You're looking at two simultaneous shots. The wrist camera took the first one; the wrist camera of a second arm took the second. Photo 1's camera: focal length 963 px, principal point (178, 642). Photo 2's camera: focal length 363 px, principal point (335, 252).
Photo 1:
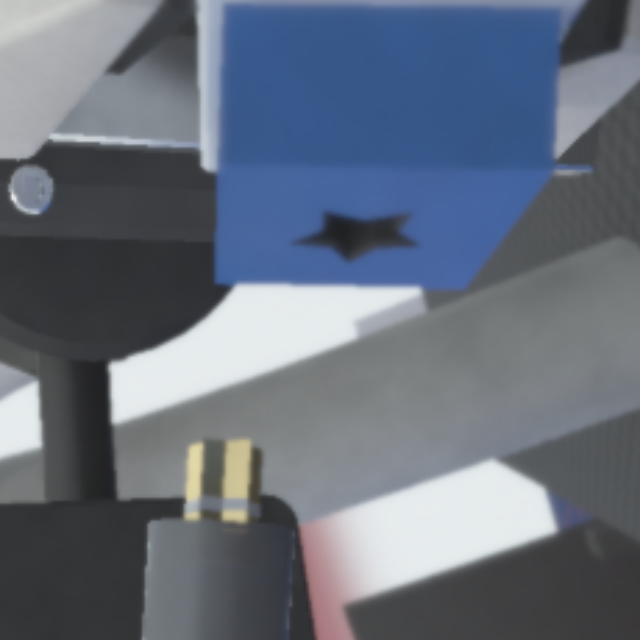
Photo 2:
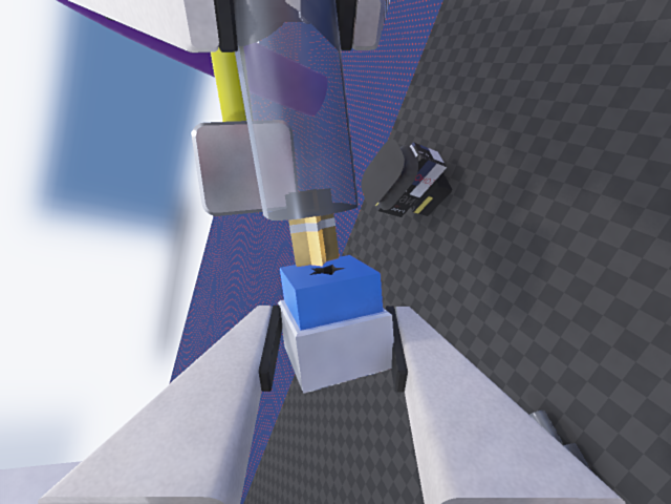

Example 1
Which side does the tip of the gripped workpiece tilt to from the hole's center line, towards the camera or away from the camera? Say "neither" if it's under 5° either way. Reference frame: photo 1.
neither
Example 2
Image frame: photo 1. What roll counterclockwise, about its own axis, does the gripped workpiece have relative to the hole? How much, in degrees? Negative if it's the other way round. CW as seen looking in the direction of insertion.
0
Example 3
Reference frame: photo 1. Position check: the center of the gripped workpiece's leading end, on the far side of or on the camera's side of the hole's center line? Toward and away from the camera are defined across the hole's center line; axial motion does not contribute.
far side
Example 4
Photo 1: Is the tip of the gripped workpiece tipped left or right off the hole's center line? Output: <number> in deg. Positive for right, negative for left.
1
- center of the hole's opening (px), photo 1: (358, 236)
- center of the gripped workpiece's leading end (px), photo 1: (226, 444)
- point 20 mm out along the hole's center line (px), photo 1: (347, 525)
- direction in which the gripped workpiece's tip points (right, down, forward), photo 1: [0.06, -1.00, -0.01]
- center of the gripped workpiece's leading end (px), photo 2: (316, 261)
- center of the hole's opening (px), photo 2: (326, 270)
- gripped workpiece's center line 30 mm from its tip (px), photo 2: (287, 62)
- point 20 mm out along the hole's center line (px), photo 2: (317, 187)
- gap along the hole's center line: 9.8 mm
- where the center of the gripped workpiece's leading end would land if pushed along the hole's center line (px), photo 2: (322, 316)
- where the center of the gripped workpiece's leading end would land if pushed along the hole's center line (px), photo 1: (229, 344)
